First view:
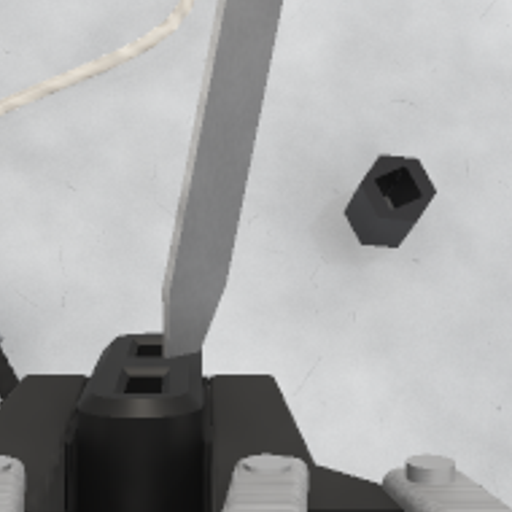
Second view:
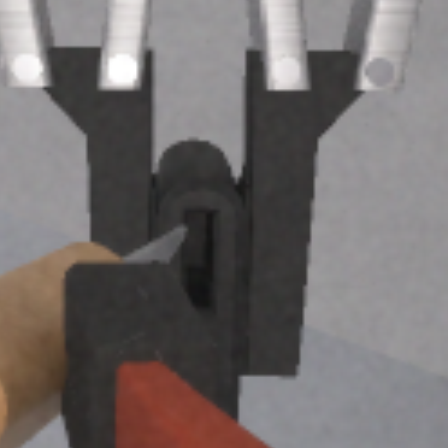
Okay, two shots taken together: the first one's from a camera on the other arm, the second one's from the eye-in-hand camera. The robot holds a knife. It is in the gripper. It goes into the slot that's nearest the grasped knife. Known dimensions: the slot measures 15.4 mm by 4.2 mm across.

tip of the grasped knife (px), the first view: (182, 354)
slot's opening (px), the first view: (143, 379)
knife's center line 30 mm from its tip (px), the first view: (233, 94)
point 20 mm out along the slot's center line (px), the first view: (143, 207)
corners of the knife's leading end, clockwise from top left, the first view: (163, 356), (196, 350), (200, 351), (167, 358)
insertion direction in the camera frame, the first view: [0.00, 1.00, 0.07]
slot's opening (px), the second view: (199, 262)
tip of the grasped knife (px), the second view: (172, 254)
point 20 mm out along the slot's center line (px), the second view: (204, 290)
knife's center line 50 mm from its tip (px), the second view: (102, 299)
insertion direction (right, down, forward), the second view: [0.13, -0.09, 0.99]
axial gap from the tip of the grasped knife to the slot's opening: 3.3 mm
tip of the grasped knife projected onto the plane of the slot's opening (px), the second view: (171, 249)
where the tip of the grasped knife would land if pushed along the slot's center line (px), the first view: (182, 382)

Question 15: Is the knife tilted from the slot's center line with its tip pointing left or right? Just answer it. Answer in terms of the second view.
right

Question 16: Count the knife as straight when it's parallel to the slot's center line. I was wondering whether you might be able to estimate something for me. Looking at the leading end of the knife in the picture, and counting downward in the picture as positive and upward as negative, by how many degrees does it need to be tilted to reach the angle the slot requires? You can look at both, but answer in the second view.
-5°

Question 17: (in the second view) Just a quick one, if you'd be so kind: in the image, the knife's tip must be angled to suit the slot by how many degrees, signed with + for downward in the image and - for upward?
-5°

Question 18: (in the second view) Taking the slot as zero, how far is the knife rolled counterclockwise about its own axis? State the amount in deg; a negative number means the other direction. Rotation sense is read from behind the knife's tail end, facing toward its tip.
-32

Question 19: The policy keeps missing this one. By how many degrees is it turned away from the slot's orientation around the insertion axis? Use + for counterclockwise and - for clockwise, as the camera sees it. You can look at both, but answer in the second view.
-32°

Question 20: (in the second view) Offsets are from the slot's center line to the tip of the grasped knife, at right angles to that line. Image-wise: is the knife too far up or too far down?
Too far up

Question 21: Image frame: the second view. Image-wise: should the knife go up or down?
Down

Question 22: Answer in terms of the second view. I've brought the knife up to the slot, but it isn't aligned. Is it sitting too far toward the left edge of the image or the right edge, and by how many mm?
The left edge, 4.5 mm
